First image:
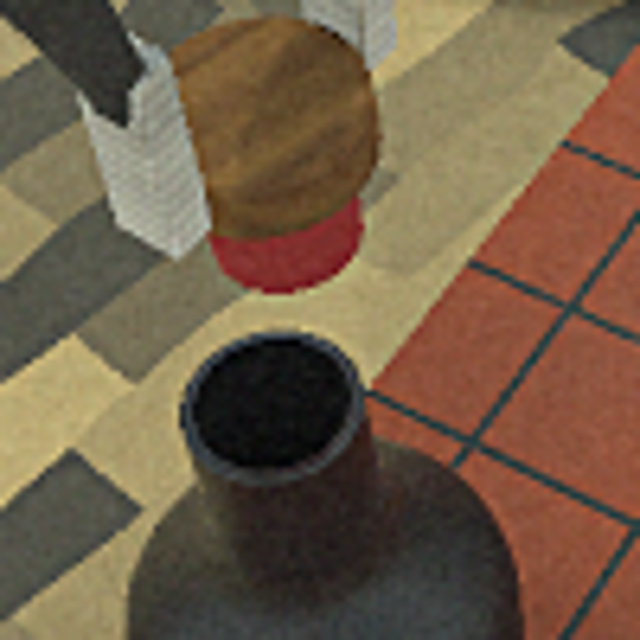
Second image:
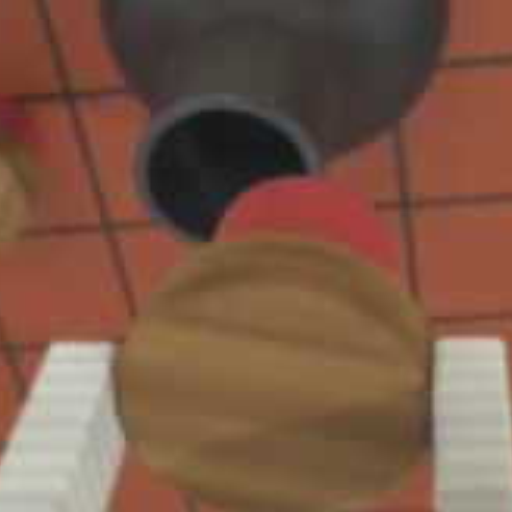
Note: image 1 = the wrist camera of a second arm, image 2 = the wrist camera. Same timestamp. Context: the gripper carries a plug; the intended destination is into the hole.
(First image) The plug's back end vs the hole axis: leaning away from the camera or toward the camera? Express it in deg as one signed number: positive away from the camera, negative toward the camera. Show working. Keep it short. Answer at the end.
If it were straight, the plug would be seen about 40° from end-on
It's seen about 39° from end-on
Its back end leans 40 - 39 = 1° toward the camera, so its leading end points away from the camera
Final answer: -1

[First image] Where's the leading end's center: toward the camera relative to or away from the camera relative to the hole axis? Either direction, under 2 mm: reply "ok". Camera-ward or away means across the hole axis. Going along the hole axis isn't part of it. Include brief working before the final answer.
The first image: leading end at (287, 232), hole at (271, 402)
The second image: leading end at (305, 252), hole at (228, 180)
Let g be the gap along the axis, d the offset away from the first image's camera, and s the offset to the right in the first image
s ≈ 7.1 mm
In the first image it looks 21.1 mm out along the axis: 0.58 g + 0.81 d - 0.02 s = 21.1
In the second image it looks 5.6 mm out along the axis: 0.55 g - 0.78 d + 0.29 s = 5.6
Solving: g = 21.6 mm, d = 10.7 mm
Final answer: Away
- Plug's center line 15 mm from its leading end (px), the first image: (268, 159)
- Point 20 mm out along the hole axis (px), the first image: (250, 314)
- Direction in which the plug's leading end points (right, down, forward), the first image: [0.06, 0.62, 0.78]
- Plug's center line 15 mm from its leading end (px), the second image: (288, 338)
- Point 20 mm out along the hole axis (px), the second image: (202, 271)
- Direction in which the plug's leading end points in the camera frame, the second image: [0.04, -0.53, 0.85]
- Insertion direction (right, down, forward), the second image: [0.01, -0.54, 0.84]
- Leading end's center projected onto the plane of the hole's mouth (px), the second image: (319, 154)
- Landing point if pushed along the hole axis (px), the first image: (308, 329)

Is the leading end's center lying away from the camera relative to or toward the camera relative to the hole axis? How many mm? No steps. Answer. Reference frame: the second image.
Toward, 6.8 mm

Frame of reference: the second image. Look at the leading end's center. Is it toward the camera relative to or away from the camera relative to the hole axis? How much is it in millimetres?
Toward, 6.8 mm
